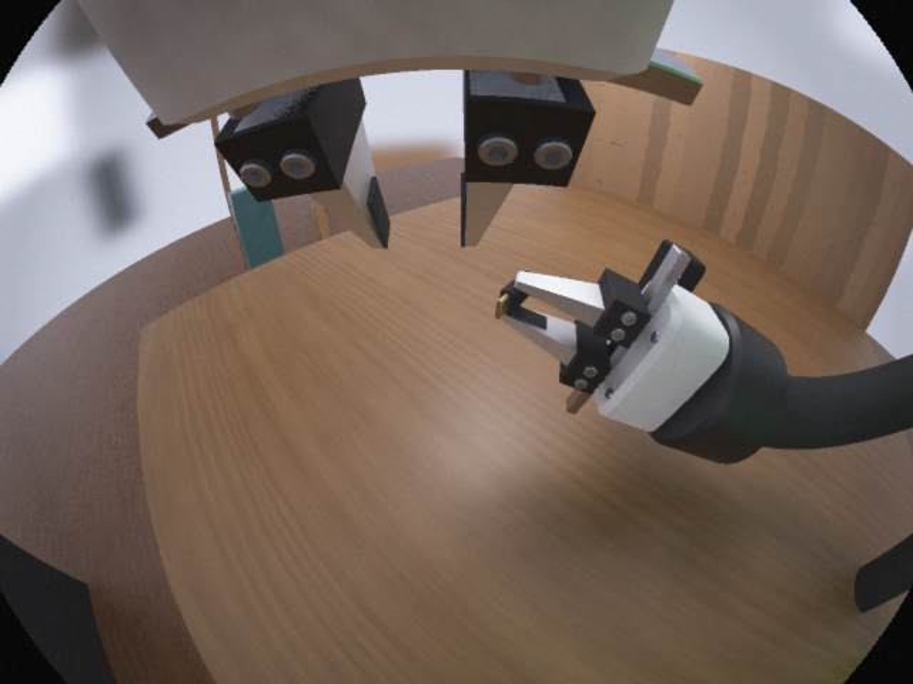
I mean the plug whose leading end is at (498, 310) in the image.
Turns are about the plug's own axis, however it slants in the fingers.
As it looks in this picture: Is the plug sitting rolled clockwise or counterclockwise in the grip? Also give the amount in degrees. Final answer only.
counterclockwise, 13°
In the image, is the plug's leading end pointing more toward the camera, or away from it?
toward
